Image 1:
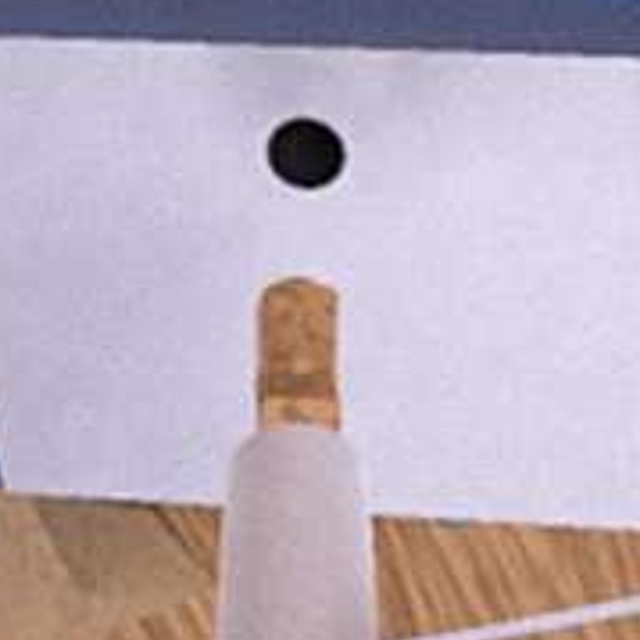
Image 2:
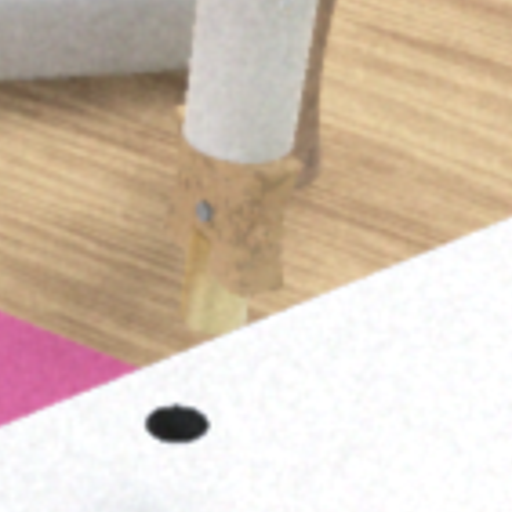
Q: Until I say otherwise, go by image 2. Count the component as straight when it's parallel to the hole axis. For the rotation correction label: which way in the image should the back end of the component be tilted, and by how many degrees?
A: Left, 5°

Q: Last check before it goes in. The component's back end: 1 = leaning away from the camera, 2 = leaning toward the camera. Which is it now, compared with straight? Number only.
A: 1

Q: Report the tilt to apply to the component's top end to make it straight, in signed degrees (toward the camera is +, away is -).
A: +4°

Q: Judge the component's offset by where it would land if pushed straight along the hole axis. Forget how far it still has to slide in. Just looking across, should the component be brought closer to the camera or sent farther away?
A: farther away

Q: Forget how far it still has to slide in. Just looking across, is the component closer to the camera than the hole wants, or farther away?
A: closer

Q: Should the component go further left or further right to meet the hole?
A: left
